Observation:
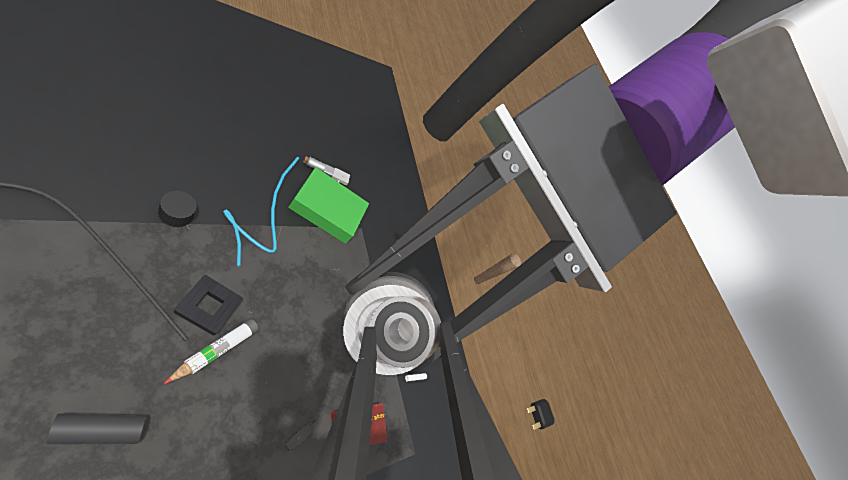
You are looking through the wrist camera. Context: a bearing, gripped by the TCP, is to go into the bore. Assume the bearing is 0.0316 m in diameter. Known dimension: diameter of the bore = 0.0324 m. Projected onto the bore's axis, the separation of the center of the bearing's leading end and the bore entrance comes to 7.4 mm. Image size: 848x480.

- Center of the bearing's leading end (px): (409, 328)
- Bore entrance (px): (390, 330)
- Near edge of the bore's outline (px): (387, 298)
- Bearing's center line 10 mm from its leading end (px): (402, 331)
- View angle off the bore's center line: 20.5°
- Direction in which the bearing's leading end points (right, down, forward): [0.32, 0.10, 0.94]
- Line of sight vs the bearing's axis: 21.5°
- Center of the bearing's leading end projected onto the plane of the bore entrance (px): (409, 323)
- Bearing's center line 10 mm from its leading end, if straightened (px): (411, 336)
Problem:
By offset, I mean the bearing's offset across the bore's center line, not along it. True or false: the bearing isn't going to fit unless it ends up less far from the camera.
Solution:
False
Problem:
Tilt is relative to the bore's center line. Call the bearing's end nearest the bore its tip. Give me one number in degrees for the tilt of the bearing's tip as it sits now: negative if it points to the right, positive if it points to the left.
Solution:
-22.5°
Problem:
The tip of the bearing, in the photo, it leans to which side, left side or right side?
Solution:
right
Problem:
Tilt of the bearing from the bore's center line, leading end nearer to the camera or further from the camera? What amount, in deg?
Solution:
16.2° further
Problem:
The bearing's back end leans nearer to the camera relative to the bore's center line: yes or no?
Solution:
Yes
